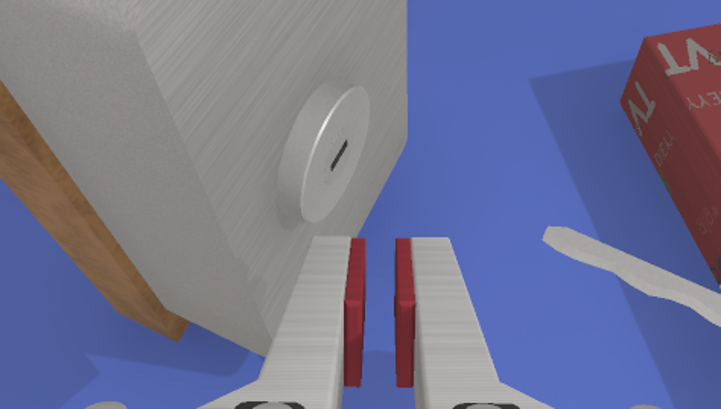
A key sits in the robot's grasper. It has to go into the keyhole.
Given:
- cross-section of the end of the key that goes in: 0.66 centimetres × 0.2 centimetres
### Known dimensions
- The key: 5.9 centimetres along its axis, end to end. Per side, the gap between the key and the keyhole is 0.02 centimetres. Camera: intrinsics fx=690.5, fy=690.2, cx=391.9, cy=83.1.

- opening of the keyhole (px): (339, 155)
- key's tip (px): (545, 232)
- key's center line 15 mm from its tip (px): (627, 269)
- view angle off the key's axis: 85°
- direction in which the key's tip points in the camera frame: [-0.87, -0.35, 0.35]
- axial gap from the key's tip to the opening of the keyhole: 42 mm
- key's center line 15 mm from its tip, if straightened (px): (628, 264)
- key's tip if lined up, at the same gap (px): (545, 233)
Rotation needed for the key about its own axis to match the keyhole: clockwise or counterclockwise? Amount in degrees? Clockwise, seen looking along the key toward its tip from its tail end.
30° counterclockwise
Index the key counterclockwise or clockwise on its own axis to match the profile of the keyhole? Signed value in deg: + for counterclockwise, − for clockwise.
30
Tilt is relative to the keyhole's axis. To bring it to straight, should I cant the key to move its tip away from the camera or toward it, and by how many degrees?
Tip toward the camera, 4°
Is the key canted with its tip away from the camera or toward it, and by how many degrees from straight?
Tip away from the camera, 4°
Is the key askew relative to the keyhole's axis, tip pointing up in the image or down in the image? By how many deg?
3° up
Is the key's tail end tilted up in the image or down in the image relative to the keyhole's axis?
down
